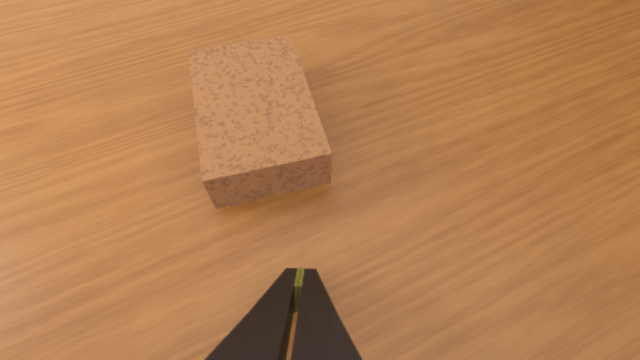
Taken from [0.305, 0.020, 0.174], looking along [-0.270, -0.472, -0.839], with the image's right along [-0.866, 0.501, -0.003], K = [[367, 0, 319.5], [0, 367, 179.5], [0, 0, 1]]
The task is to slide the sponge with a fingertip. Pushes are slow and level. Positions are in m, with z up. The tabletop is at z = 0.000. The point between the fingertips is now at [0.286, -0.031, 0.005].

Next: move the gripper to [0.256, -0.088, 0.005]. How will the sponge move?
It slides, and turns counterclockwise by about 5° (seen from above).
